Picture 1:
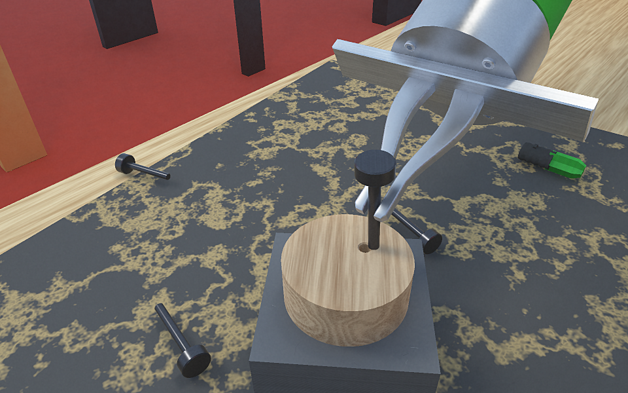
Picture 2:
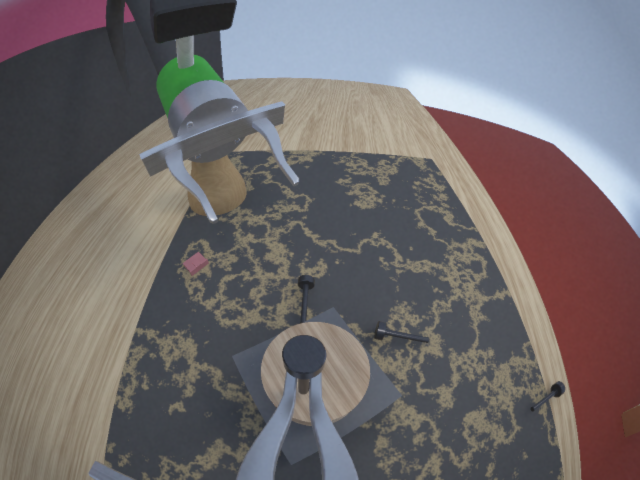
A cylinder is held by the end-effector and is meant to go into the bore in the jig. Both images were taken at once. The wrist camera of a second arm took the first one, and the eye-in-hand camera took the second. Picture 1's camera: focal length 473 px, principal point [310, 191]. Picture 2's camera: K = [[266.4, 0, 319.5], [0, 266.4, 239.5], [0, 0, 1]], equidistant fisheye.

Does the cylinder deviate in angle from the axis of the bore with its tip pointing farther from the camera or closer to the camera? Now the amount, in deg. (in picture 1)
Farther, 2.8°
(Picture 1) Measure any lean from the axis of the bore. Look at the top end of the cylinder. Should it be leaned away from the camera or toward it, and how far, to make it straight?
Away from the camera, 2.8 degrees
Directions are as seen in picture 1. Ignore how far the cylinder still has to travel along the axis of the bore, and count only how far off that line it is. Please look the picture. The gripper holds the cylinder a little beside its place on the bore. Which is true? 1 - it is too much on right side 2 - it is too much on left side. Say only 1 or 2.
1
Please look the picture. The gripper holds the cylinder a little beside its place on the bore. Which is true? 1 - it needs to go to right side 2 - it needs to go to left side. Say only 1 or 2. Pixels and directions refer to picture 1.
2
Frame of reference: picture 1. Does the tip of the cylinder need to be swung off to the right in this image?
No.
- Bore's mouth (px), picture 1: [365, 247]
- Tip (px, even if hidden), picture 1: [373, 246]
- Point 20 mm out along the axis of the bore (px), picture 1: [367, 211]
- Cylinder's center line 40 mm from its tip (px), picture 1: [374, 172]
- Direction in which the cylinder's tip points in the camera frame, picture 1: [0.07, 0.76, 0.64]
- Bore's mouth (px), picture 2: [309, 386]
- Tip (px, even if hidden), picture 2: [303, 390]
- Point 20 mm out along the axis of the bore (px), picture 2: [309, 376]
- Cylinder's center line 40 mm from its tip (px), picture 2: [304, 359]
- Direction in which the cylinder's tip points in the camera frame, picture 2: [-0.06, 0.75, 0.66]
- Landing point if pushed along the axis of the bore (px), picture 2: [303, 390]
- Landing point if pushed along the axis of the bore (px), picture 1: [373, 247]
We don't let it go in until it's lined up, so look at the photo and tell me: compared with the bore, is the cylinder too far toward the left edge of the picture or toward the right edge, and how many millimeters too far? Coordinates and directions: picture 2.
Toward the left edge, 3.0 mm
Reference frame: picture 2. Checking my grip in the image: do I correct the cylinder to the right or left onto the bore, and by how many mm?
Right, 3.0 mm
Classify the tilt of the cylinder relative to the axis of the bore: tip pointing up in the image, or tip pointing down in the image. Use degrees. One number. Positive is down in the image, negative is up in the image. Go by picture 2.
3.9
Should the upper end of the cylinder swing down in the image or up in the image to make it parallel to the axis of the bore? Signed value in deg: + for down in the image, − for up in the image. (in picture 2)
3.9
